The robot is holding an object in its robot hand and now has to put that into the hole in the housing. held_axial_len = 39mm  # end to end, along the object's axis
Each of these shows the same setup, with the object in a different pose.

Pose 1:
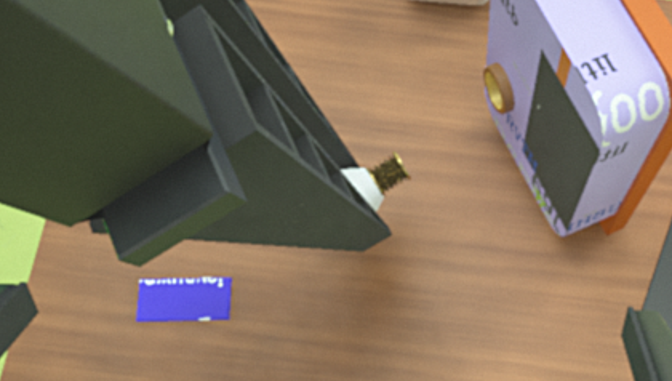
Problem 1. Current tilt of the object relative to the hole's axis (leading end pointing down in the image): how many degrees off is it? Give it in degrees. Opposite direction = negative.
-9.4
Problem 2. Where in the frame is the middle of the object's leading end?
[403, 164]

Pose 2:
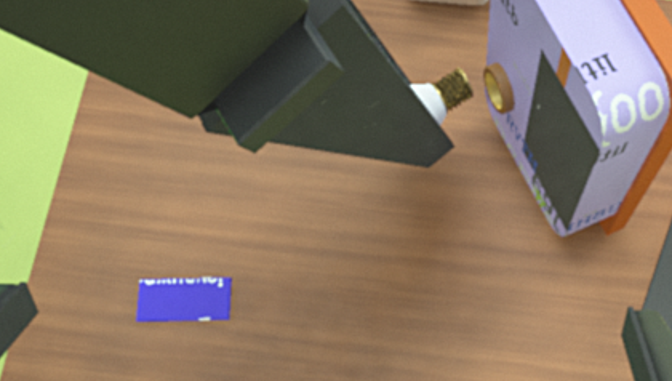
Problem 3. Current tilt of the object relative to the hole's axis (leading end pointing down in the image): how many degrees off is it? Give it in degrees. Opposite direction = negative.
-9.0
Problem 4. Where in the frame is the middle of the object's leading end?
[465, 82]

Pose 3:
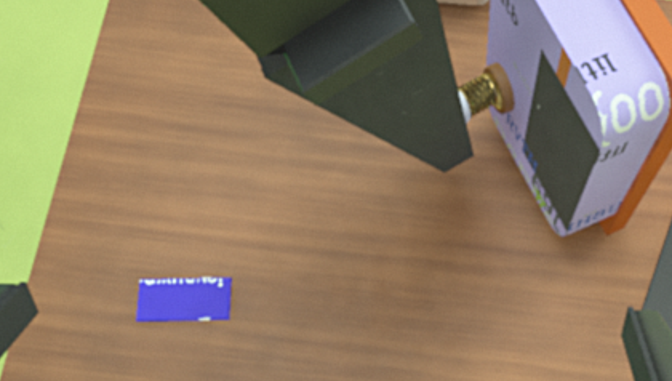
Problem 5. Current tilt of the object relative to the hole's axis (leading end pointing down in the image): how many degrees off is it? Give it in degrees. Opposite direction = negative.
-5.1
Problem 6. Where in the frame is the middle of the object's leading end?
[489, 89]

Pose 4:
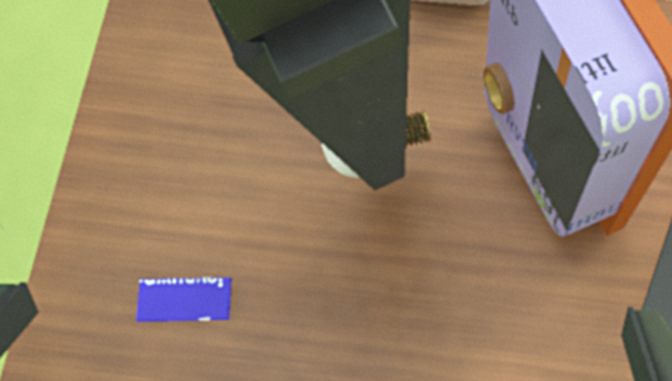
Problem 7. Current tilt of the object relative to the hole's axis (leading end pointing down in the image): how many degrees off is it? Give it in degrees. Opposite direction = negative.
8.6
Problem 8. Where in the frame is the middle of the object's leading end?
[427, 125]

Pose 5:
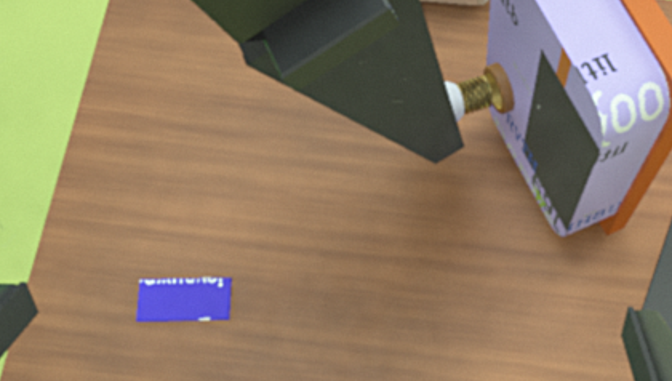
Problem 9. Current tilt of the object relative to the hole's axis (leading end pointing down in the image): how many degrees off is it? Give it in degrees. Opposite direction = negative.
4.7
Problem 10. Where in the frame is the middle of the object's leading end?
[486, 91]

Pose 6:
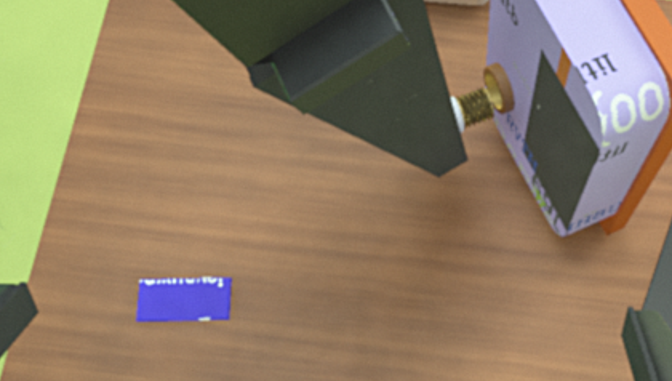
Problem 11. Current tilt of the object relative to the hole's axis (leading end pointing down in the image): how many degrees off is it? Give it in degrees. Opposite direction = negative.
2.3
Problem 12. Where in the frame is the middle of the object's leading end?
[489, 102]

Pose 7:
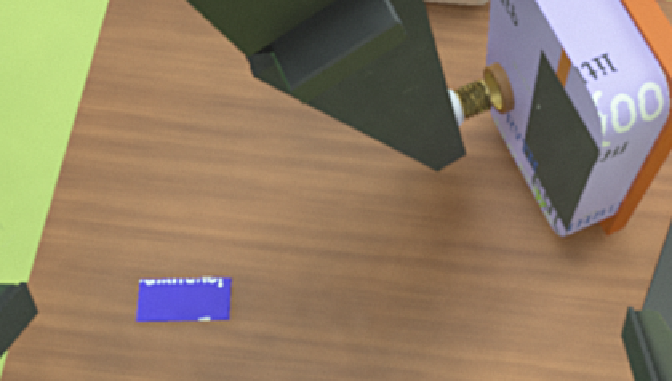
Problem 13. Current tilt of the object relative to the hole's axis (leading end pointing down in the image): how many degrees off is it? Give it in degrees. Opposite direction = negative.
0.0
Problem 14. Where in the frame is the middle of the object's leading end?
[485, 94]
